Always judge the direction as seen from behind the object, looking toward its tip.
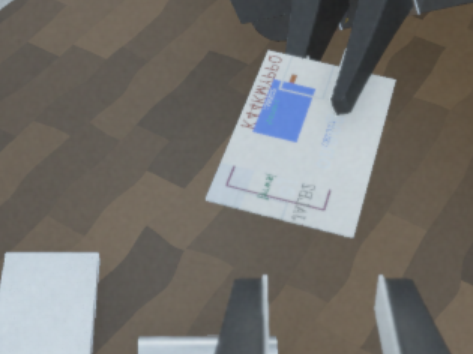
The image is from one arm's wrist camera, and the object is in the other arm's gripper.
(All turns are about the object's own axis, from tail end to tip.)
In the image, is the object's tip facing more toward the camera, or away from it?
Toward
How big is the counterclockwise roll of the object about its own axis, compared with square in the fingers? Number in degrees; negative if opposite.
27.5
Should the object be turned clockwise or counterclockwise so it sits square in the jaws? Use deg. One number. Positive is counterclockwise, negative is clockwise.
-27.5
